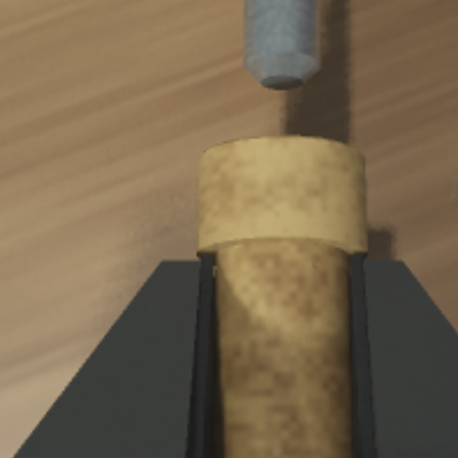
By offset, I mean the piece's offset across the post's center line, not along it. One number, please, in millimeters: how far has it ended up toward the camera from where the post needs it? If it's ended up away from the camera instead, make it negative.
+2 mm

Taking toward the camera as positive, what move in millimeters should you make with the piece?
-2 mm
